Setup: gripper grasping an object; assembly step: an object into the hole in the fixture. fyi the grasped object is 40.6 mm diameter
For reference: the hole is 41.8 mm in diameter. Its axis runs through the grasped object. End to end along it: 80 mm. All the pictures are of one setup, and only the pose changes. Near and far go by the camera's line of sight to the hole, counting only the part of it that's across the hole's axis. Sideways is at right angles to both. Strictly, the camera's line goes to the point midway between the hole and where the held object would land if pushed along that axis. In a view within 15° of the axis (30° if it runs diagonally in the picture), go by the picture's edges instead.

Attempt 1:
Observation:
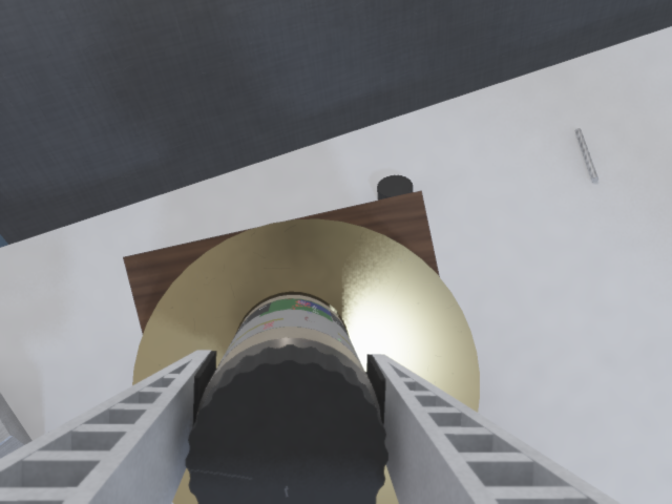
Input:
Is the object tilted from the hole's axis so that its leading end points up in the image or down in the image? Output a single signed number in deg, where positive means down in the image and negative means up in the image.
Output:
0
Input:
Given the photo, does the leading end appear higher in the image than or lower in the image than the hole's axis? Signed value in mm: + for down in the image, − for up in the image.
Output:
0.0
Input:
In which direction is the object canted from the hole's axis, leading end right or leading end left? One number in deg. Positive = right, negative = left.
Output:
0

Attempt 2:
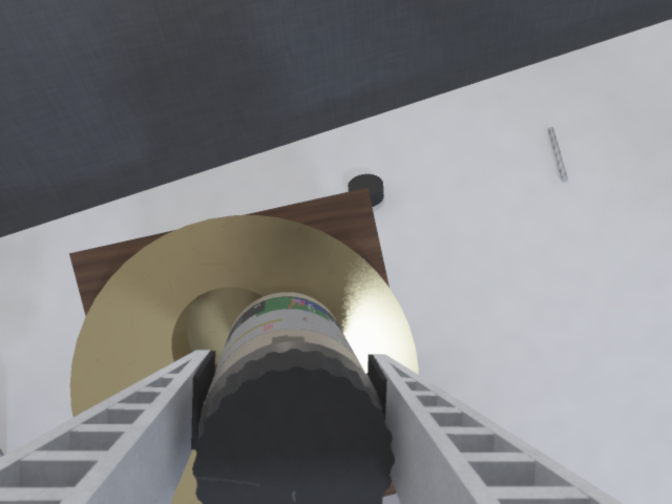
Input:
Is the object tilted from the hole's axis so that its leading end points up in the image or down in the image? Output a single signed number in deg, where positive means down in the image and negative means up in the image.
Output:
-2
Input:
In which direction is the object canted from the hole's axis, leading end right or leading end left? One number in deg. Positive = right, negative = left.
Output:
-3

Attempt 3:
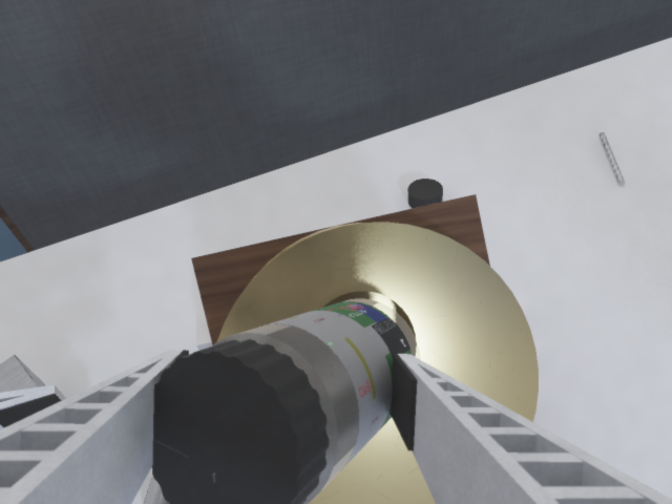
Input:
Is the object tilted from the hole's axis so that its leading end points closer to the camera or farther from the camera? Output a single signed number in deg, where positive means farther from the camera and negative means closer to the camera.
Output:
16
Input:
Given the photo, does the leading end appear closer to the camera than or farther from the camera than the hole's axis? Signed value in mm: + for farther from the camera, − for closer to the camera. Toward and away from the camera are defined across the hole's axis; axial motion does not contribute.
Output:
-0.3
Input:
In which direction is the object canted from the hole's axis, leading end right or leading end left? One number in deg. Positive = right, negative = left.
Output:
25

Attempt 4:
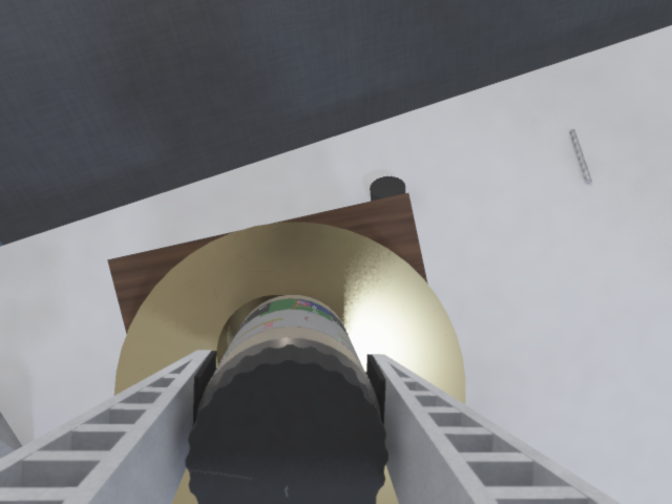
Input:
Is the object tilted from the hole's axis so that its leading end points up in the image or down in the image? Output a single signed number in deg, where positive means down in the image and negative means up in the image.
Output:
0
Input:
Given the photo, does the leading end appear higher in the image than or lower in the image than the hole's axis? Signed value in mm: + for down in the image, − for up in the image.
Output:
-1.0
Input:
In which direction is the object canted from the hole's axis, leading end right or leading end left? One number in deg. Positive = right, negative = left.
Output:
0

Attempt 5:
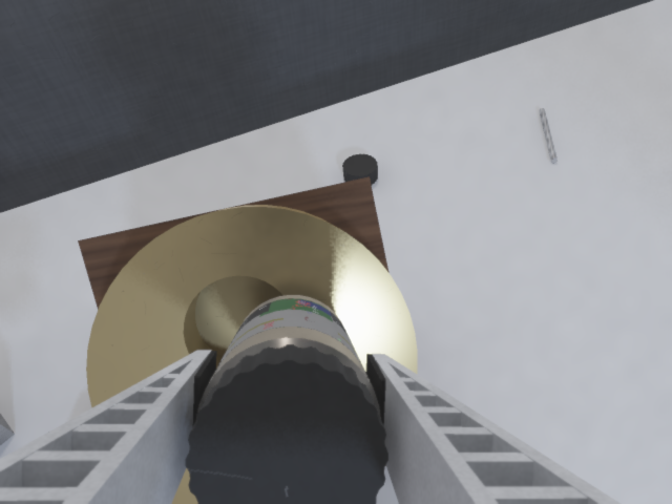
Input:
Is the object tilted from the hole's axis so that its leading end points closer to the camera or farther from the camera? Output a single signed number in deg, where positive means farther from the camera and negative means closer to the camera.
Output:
3
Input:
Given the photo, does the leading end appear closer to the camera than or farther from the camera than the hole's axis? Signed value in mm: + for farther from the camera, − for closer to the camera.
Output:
1.5
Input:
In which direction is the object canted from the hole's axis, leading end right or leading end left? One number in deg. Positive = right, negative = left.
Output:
2

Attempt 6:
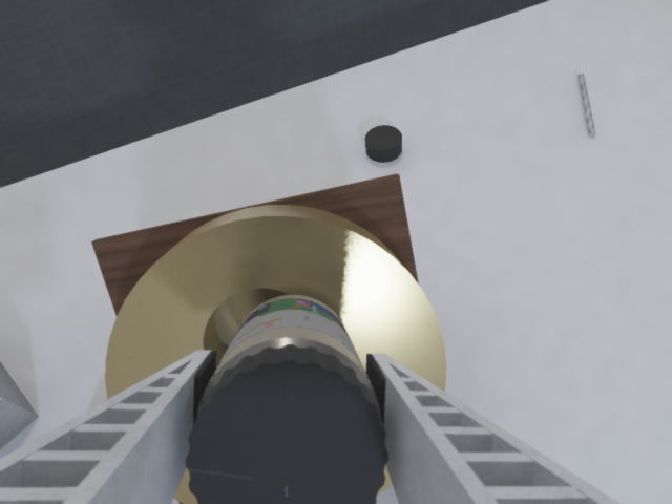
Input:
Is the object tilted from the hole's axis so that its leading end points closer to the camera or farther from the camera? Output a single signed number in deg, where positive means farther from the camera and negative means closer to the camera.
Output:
10
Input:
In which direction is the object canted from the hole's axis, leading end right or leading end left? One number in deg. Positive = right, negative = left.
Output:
1

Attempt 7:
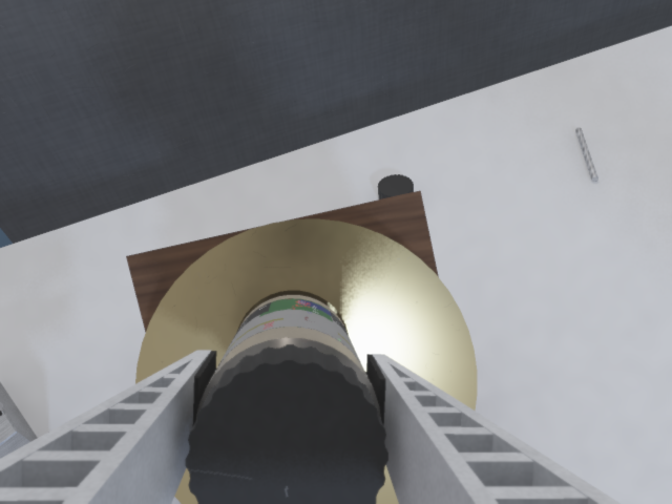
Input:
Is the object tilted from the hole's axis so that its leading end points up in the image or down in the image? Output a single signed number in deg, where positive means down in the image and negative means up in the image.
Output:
0
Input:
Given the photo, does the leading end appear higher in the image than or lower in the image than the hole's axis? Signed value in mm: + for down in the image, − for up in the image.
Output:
0.0
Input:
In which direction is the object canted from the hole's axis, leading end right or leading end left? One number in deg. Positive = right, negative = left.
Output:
0
